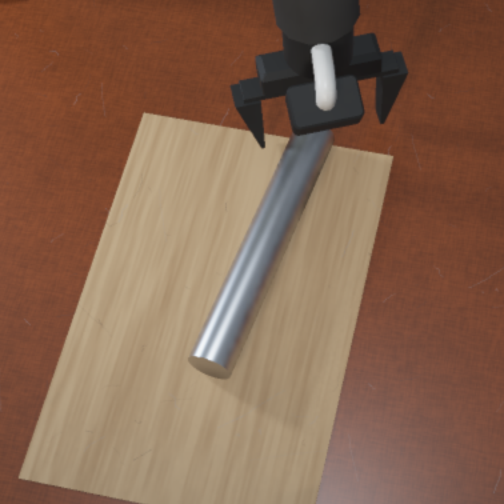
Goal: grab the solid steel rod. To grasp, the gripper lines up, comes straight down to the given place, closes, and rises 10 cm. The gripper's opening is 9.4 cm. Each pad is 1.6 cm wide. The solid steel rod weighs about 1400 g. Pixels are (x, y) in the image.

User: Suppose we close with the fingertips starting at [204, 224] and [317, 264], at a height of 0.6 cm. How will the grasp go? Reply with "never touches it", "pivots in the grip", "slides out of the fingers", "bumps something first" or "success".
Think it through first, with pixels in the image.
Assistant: Way in: clear.
The fingers overlap it by 2.7 cm from their tips.
Width at the pads: 3.2 cm
Once gripped, the pads press on it head-on.
Weight: about 1400 g
Center of mass: [264, 244], 0.4 cm horizontally from the middle of where it's gripped
The pads can hold that.
Answer: success
